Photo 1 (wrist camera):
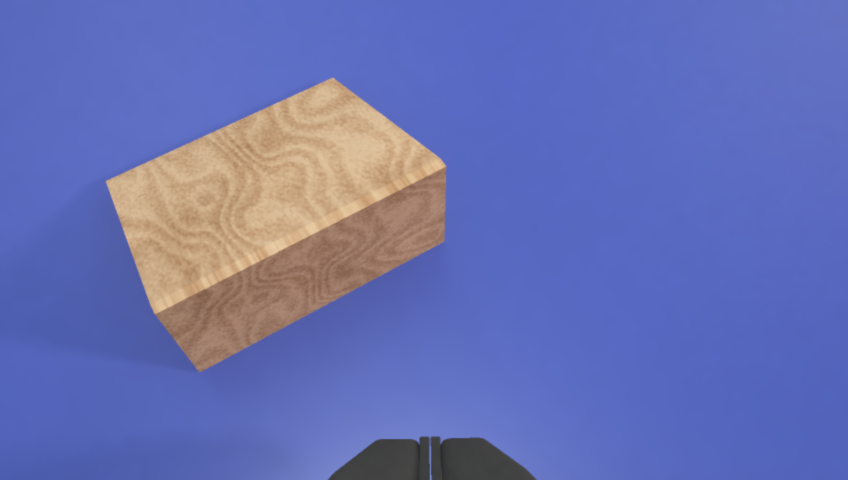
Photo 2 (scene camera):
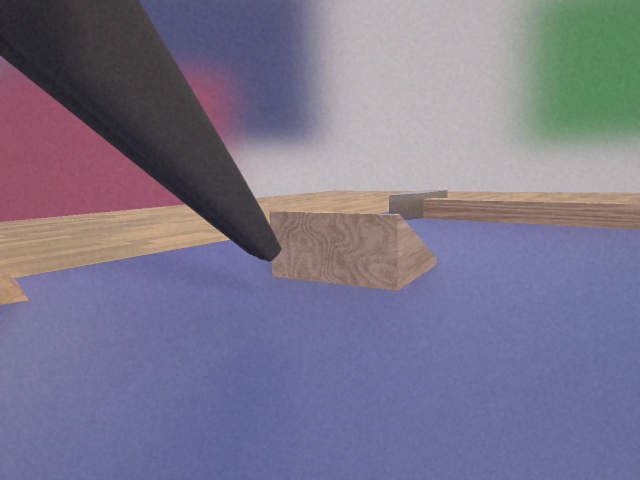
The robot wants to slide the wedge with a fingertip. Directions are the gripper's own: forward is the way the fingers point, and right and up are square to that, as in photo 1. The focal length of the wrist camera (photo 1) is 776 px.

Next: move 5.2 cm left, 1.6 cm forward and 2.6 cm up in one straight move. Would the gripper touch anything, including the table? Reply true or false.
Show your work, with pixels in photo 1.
Path of the gripper's tip: [430, 451] to [115, 269]
Height above the table: 1.8 cm to 2.2 cm
After 4.0 cm, a finger hits the wedge at [162, 319].
Answer: true

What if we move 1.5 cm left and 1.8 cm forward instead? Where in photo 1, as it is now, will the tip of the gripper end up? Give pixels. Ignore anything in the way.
[344, 409]
